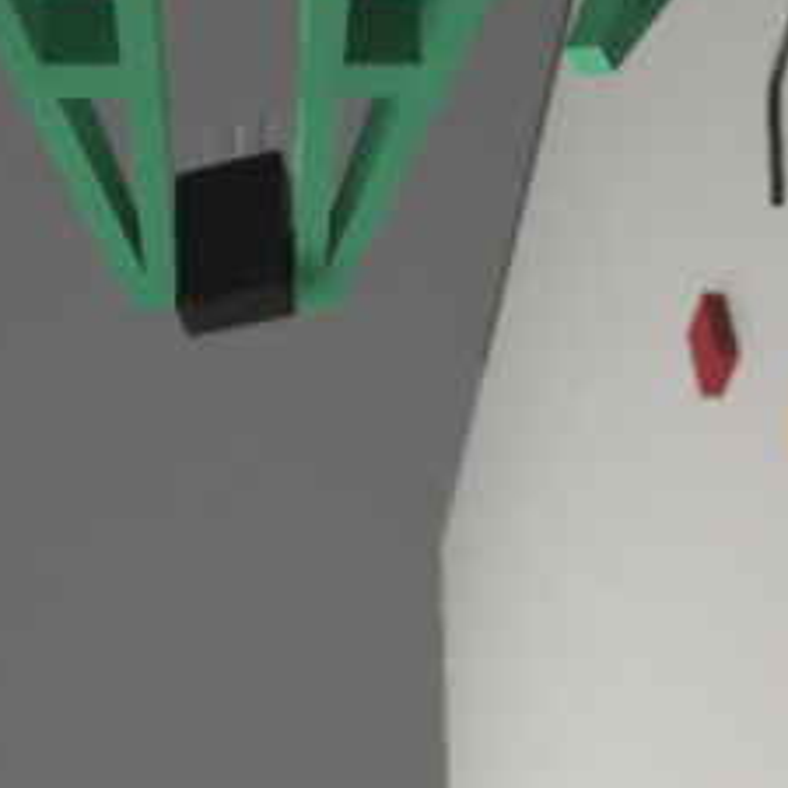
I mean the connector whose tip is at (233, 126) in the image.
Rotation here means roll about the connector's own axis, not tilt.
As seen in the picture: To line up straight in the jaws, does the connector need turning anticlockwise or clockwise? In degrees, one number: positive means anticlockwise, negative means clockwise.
-16.1
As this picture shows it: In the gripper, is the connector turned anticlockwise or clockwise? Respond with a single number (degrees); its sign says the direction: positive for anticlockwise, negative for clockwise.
16.1
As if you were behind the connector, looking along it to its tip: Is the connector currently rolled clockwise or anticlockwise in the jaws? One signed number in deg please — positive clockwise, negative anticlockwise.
-16.1
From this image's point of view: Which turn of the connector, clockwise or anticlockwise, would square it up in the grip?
clockwise
